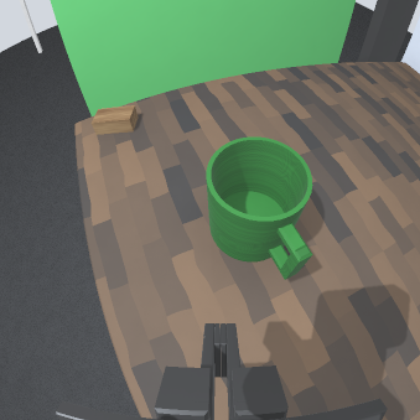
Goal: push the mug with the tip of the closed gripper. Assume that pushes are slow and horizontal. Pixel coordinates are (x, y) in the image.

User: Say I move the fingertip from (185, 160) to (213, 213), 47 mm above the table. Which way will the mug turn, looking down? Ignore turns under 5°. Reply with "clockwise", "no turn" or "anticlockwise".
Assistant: anticlockwise
